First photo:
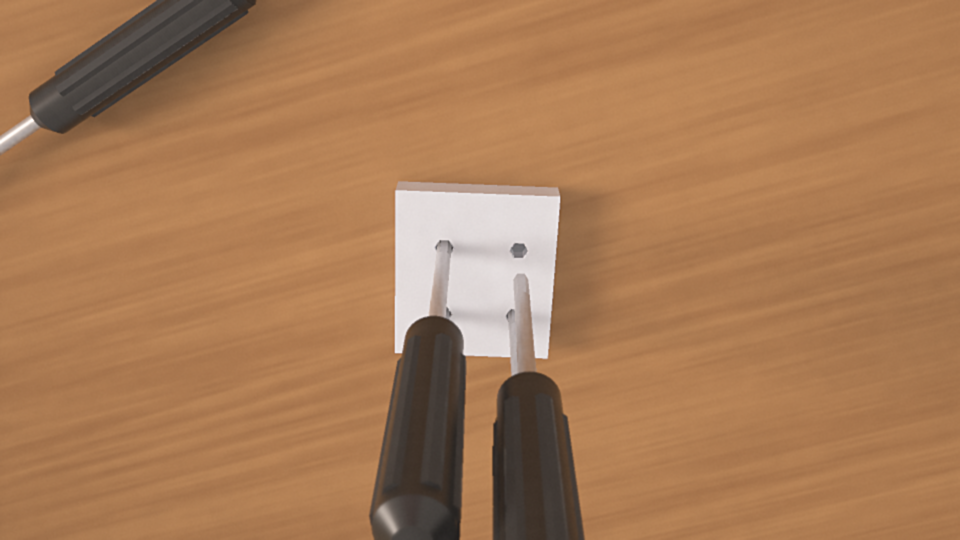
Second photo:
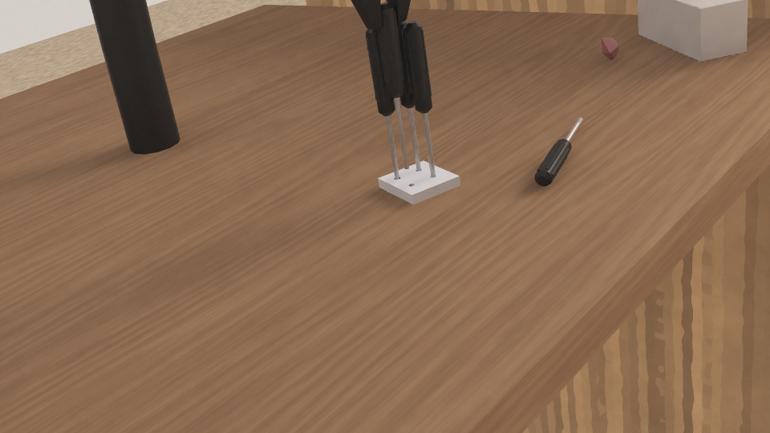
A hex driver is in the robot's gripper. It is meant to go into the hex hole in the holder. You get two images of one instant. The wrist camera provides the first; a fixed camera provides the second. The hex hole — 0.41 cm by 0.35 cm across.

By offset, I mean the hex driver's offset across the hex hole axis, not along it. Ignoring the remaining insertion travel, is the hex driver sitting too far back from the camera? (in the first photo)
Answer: Yes.

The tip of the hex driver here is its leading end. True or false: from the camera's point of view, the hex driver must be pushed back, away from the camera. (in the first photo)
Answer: False
